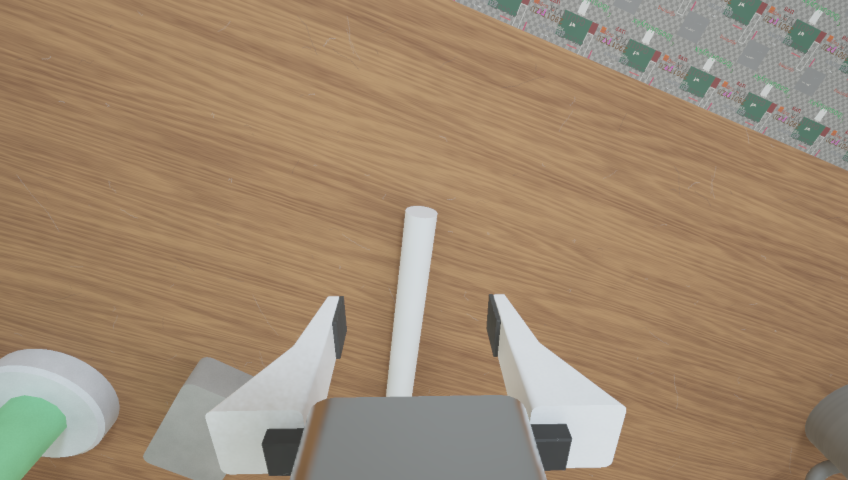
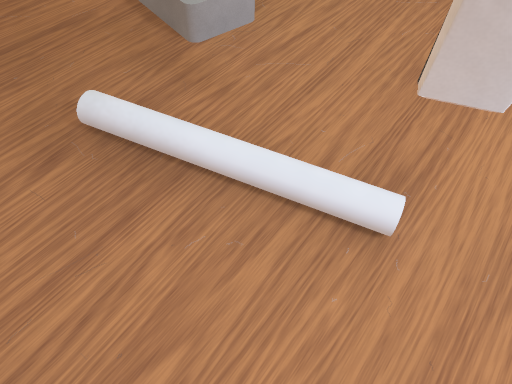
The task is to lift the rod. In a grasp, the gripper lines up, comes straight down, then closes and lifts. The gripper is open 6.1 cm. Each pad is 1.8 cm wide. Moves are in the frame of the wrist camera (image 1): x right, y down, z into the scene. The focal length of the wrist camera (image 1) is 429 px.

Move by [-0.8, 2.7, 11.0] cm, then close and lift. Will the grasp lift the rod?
Yes

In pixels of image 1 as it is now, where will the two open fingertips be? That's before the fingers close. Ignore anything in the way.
[362, 324] and [451, 323]

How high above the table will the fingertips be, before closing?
0.6 cm
